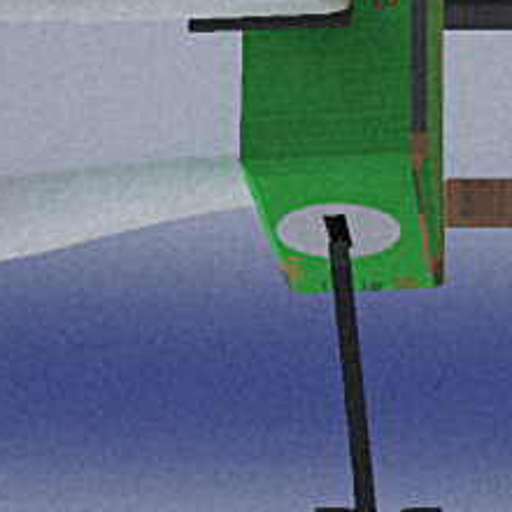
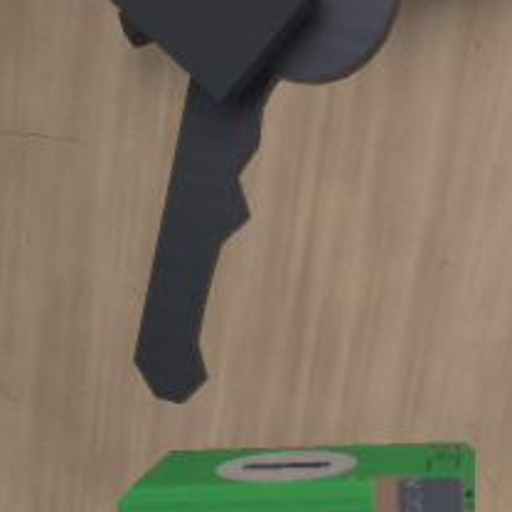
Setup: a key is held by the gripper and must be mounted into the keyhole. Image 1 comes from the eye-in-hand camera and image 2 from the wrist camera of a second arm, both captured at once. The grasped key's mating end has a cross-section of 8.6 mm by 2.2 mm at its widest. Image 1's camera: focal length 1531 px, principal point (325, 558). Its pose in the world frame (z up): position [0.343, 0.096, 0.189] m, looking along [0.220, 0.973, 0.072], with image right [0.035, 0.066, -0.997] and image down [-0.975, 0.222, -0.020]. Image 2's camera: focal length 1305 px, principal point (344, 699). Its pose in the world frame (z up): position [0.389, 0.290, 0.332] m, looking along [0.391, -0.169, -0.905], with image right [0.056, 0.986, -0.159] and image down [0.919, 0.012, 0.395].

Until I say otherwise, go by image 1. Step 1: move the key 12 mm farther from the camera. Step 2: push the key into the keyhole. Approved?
Not yet. Swing the key's back end 7° left and 16° closer to the camera, pivoting on its tip. Turn it 6° counterclockwise, as seen from its back end. Then make that move, and push it straight in.
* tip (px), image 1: (337, 242)
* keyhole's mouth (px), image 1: (338, 231)
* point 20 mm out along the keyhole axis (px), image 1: (336, 394)
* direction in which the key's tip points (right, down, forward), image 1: [-0.11, -0.99, -0.06]
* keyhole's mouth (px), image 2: (286, 466)
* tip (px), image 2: (169, 400)
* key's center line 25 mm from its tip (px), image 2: (223, 146)
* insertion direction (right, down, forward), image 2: [0.05, 0.93, 0.37]
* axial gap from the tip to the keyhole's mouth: 7 mm
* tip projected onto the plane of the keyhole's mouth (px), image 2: (176, 466)
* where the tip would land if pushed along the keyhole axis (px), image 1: (338, 184)

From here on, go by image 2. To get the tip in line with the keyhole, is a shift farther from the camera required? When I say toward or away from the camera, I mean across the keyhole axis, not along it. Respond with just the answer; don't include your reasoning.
no

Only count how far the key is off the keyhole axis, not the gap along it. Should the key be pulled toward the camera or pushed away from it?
pulled

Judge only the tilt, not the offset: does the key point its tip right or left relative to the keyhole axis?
left

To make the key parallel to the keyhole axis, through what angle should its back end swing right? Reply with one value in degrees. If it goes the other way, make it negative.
-18

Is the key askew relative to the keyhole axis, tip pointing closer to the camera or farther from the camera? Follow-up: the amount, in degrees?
closer, 1°

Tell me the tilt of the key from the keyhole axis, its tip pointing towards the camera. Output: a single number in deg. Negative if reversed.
1
